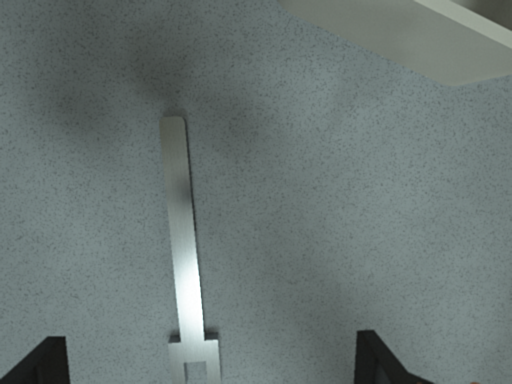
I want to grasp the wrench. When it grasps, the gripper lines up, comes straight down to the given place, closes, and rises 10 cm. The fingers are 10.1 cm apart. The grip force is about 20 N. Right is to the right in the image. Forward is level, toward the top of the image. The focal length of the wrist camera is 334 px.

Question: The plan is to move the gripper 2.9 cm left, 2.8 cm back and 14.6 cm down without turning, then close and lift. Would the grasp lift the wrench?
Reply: Yes

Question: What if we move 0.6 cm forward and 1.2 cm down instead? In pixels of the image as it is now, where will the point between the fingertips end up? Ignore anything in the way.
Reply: (216, 326)

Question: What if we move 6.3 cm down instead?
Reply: (223, 282)

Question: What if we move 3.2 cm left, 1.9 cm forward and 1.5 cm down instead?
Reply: (132, 294)
